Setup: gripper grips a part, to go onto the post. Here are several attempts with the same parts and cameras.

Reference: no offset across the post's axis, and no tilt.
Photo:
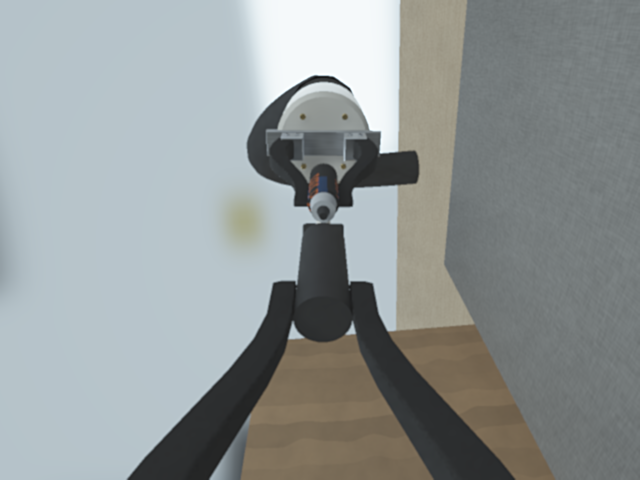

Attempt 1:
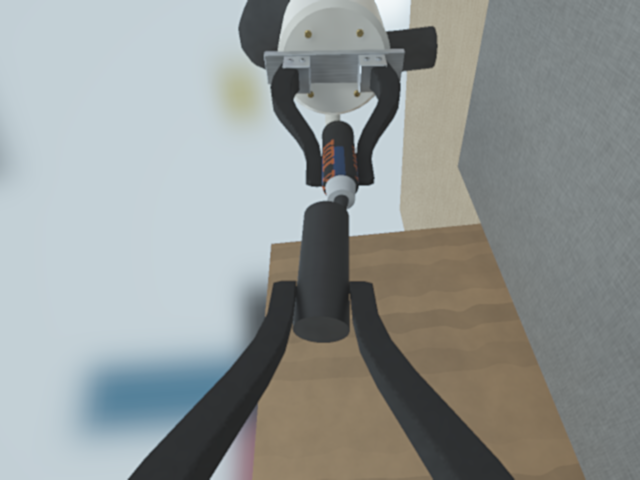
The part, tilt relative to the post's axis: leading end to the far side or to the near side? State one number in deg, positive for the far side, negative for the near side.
-3

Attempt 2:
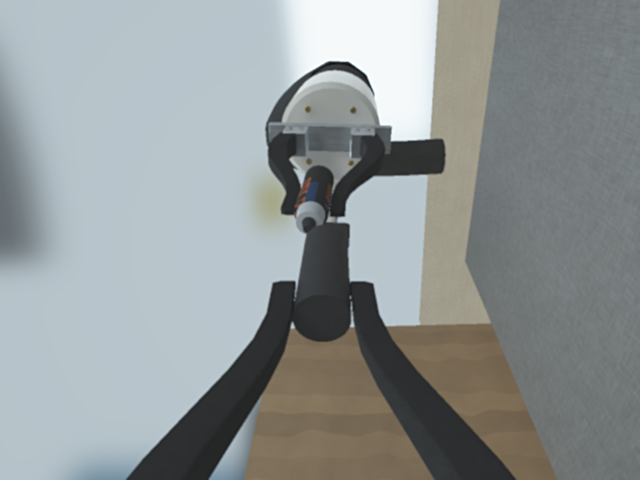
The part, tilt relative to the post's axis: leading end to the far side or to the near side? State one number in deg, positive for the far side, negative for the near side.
4

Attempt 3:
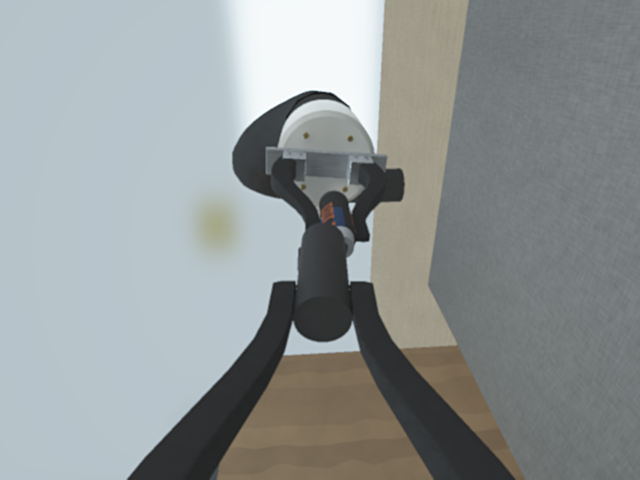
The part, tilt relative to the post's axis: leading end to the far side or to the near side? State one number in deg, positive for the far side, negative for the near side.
-1

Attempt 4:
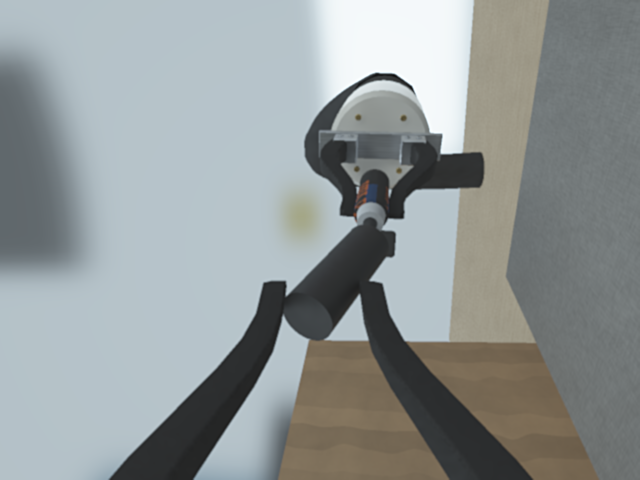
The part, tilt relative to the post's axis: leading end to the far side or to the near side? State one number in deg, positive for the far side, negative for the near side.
-2

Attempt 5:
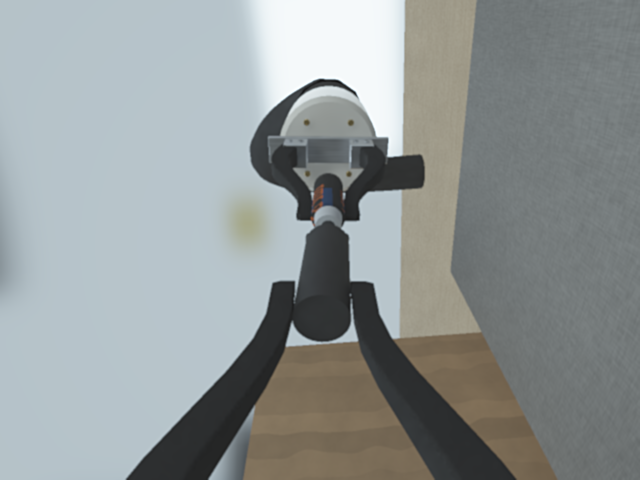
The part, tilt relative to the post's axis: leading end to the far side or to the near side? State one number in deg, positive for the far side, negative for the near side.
1

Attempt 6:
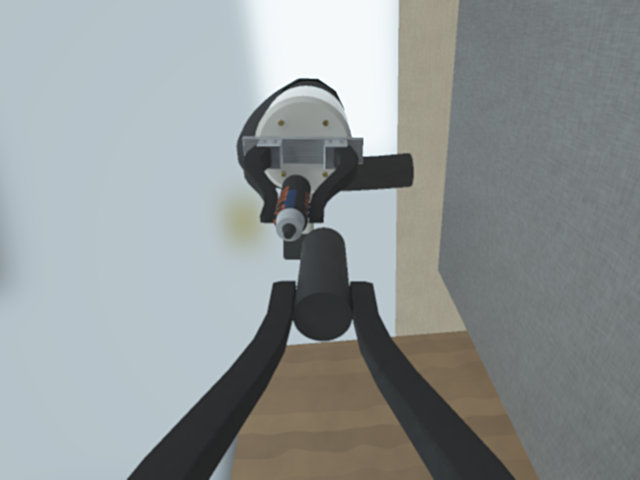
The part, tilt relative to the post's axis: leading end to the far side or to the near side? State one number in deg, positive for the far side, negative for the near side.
4

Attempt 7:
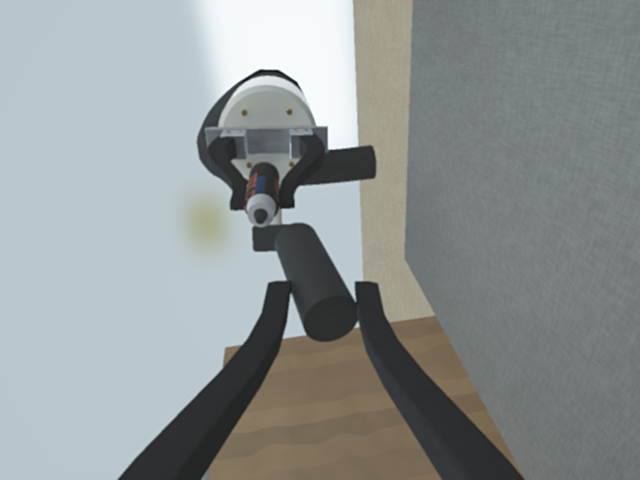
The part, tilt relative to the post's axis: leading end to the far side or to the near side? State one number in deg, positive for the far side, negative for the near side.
0
